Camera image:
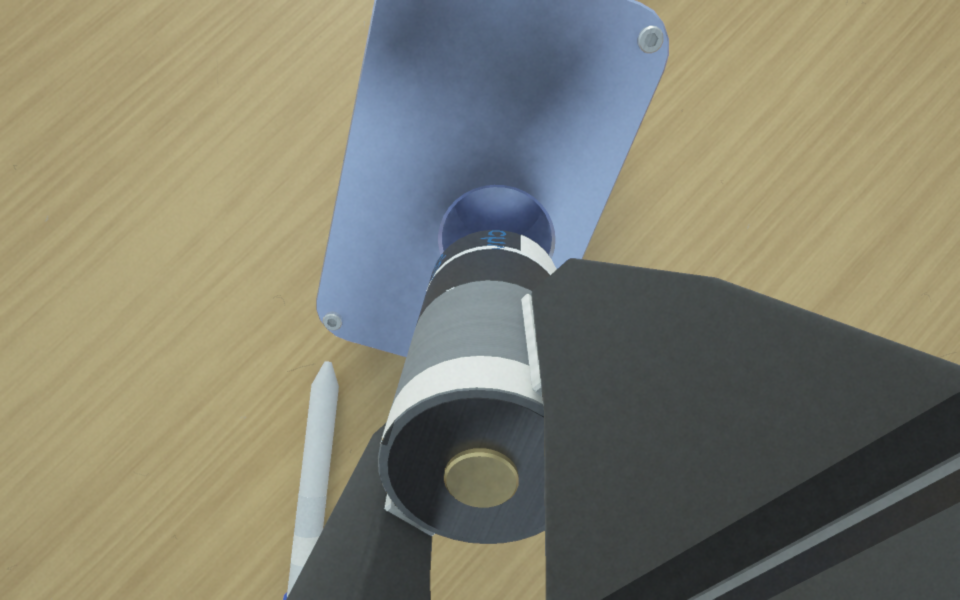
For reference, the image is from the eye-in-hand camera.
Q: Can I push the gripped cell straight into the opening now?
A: Yes. It's lined up and straight, so push it straight in.
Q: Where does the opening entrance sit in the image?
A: [496, 242]
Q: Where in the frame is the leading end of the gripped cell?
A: [494, 289]
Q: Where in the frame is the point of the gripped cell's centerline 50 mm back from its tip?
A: [481, 474]
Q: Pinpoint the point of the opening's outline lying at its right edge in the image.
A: [551, 244]
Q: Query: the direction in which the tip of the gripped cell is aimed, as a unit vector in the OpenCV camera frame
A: [0.05, -0.47, 0.88]
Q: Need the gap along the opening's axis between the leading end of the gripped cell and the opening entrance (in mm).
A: 25 mm
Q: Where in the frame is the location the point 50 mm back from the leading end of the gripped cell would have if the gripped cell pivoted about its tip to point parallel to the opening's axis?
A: [485, 475]
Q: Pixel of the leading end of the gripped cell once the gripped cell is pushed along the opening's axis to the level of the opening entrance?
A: [497, 242]
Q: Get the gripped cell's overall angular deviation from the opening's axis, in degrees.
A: 1°
